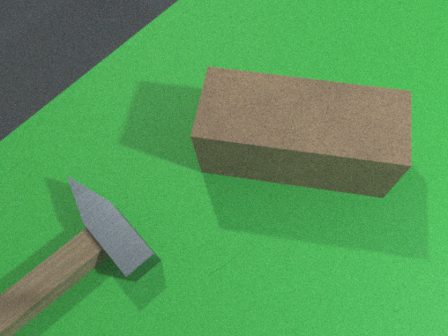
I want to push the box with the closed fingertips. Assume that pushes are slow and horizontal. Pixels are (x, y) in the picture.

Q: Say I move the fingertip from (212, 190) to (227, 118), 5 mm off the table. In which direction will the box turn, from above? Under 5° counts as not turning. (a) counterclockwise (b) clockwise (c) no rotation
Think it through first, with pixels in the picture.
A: In the picture, it goes mostly up.
The center of mass is at (298, 134). Projected to the push's height, it's at (295, 150).
The push's line passes left of the center of mass.
Pushing up, left of the center of mass, turns it clockwise.
Answer: b
